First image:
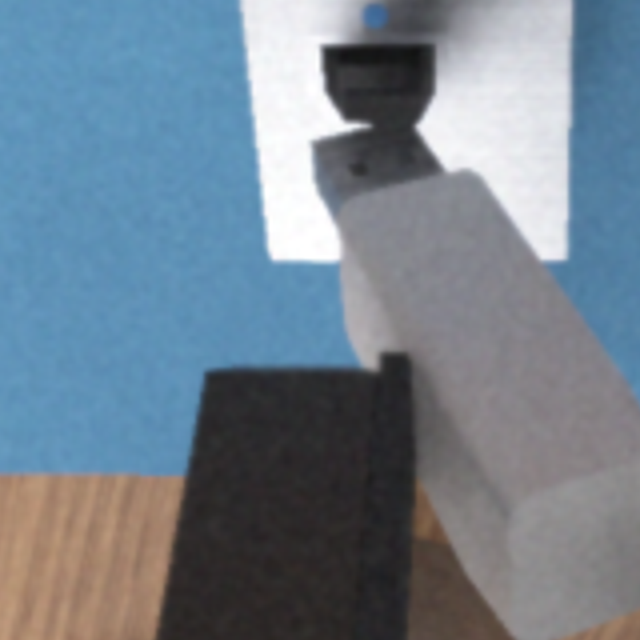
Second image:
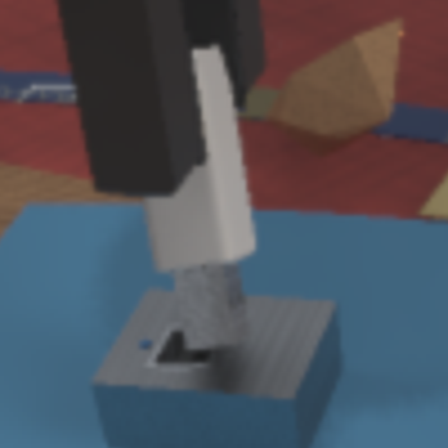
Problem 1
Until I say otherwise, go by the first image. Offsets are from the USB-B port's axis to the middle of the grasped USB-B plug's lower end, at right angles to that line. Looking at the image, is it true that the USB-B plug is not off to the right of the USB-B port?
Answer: Yes
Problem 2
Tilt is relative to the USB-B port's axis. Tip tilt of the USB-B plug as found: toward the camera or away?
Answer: As found, the tip is tilted 14.5° away from the camera.
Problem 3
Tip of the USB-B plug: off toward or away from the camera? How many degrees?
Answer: Away, 14.5°
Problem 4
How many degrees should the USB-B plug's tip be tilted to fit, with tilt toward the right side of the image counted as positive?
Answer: 20.9°
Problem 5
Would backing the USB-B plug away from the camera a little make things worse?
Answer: Yes
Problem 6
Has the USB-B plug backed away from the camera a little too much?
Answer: Yes
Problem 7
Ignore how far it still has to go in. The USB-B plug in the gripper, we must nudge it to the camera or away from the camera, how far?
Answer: To the camera, 6 mm.
